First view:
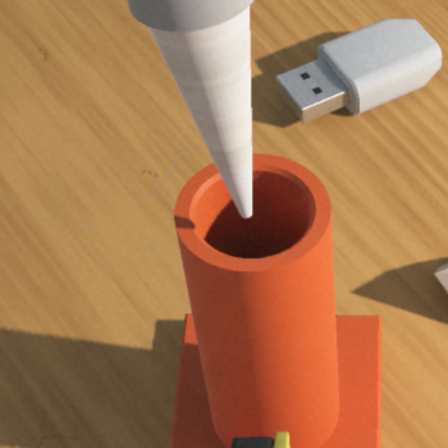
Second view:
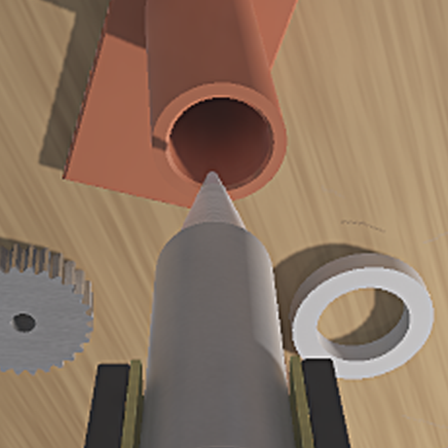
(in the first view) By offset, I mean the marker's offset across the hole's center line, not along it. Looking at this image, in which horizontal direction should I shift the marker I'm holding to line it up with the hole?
To the right.

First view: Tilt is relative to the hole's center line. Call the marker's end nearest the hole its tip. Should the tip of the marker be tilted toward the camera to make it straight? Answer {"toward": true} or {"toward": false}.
{"toward": false}

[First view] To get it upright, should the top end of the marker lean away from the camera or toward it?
toward

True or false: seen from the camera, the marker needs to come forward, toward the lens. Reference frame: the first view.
False

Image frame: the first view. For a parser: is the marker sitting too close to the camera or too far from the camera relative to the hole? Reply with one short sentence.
It is too close to the camera.

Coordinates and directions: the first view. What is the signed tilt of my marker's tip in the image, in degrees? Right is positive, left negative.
5°

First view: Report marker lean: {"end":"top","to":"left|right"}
{"end":"top","to":"left"}

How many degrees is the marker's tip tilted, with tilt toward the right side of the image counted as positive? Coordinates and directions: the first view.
5°
